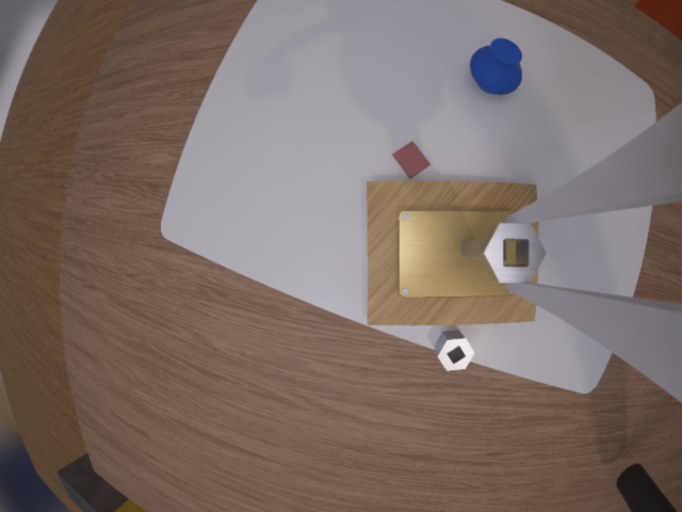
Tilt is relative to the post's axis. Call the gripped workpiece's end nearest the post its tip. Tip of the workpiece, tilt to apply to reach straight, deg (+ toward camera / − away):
10°
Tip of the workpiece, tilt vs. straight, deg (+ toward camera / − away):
-10°
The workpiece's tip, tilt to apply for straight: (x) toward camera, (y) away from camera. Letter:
x
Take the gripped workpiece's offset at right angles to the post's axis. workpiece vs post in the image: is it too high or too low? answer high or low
low
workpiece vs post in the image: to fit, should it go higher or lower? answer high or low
high
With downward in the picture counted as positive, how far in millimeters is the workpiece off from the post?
+1.1 mm
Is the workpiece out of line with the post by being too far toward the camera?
No
